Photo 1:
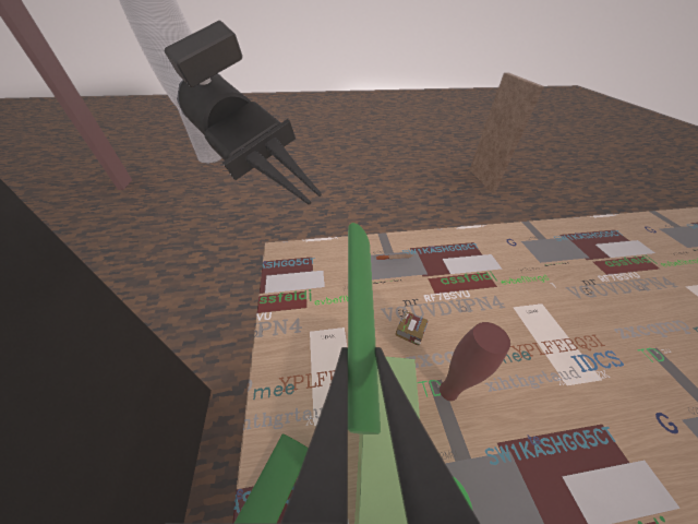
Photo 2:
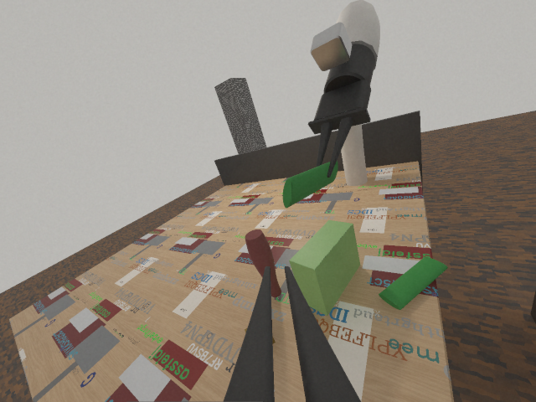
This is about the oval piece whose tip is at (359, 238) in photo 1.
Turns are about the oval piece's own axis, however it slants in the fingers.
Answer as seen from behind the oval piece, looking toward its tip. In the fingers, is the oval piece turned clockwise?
no
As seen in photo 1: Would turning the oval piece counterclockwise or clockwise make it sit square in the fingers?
clockwise
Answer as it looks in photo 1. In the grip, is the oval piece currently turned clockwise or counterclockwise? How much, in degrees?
19° counterclockwise
